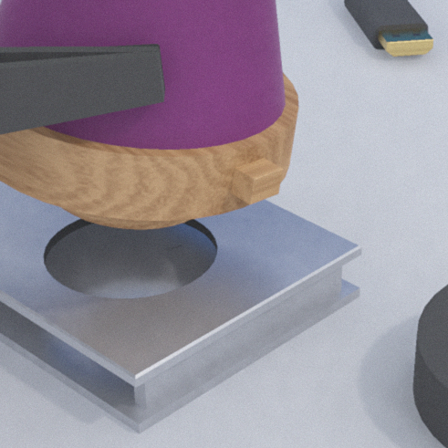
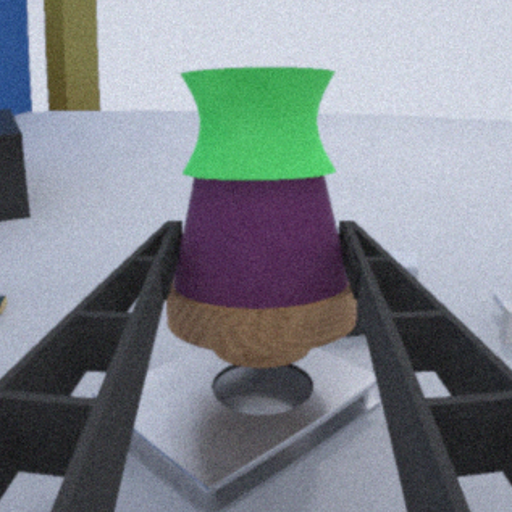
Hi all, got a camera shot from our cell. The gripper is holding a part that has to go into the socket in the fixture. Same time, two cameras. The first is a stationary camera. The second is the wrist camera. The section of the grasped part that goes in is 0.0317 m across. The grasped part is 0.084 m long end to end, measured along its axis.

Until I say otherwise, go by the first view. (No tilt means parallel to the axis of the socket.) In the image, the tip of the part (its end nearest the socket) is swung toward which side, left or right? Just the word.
left
